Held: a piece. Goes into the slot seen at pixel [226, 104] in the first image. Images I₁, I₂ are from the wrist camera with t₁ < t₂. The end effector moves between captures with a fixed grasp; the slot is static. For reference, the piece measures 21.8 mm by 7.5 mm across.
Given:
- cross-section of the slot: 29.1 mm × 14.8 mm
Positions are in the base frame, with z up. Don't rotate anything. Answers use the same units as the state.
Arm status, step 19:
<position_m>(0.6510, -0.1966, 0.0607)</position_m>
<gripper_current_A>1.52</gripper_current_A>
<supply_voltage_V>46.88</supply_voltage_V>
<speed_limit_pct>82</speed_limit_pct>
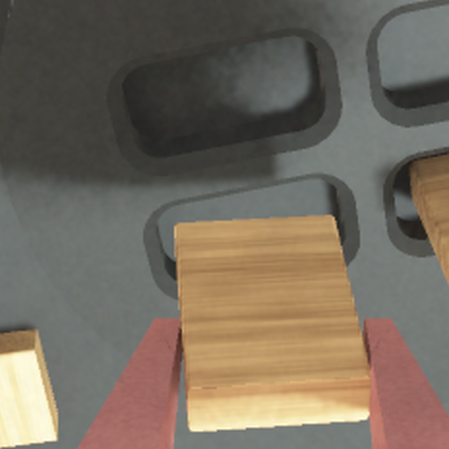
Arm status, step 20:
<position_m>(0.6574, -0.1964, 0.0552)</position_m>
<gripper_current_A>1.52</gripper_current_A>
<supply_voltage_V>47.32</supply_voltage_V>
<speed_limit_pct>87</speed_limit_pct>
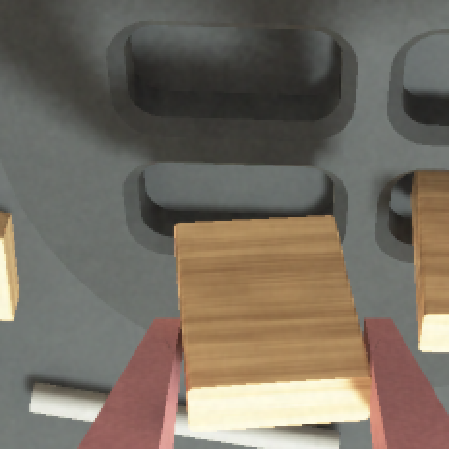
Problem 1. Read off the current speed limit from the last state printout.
87%
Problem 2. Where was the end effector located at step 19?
(0.6510, -0.1966, 0.0607)
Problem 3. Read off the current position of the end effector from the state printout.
(0.6574, -0.1964, 0.0552)
